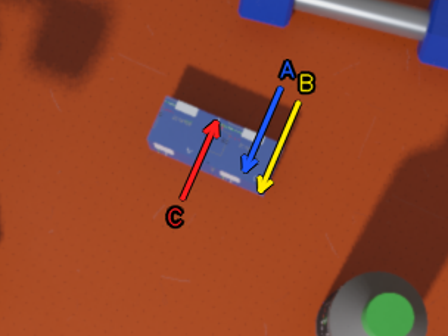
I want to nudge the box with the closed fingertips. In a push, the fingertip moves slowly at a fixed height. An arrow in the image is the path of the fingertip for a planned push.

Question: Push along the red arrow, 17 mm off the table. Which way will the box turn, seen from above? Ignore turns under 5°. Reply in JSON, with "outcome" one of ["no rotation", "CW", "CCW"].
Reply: {"outcome": "CW"}
